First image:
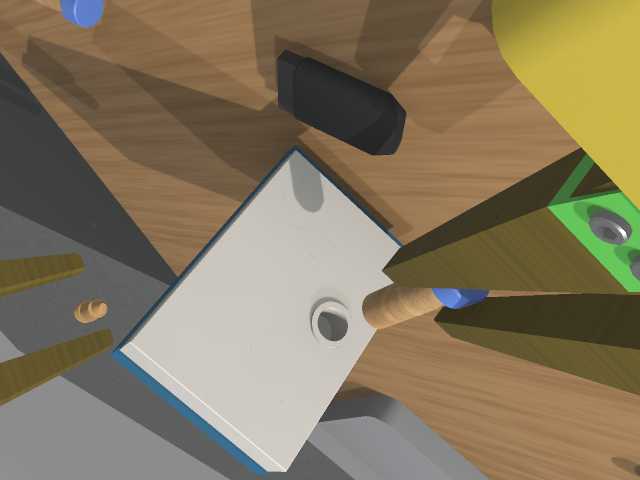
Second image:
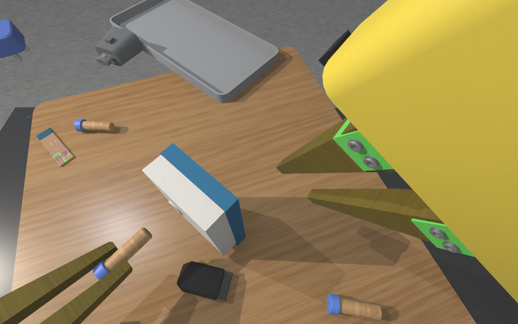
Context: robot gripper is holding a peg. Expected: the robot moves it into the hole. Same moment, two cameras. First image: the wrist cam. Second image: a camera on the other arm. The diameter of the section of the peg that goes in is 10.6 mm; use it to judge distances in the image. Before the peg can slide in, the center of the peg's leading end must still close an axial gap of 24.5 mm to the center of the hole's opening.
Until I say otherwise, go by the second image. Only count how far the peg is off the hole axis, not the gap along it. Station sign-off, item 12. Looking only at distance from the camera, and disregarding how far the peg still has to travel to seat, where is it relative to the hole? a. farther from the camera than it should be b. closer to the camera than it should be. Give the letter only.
a
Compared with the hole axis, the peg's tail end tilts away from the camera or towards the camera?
away
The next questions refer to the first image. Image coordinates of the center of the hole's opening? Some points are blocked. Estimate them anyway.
[332, 324]
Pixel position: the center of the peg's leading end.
[375, 311]
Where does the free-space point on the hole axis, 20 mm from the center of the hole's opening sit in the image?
[363, 312]
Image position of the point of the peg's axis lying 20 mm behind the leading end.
[418, 294]
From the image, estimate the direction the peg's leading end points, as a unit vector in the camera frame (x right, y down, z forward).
[-0.50, 0.31, 0.81]
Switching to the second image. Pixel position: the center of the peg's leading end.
[147, 231]
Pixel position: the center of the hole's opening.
[175, 208]
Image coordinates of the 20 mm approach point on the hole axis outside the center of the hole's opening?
[153, 228]
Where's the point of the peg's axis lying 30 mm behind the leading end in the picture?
[113, 264]
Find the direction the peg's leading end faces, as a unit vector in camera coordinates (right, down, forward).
[0.68, -0.67, 0.29]
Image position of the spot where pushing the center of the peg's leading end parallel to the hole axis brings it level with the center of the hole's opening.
[174, 207]
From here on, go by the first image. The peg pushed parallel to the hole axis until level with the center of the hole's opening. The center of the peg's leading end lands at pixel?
[336, 326]
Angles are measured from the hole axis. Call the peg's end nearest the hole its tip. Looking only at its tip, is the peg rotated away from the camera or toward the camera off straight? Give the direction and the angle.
Toward the camera, 5°
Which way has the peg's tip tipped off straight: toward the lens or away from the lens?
Toward the lens, by 5°.
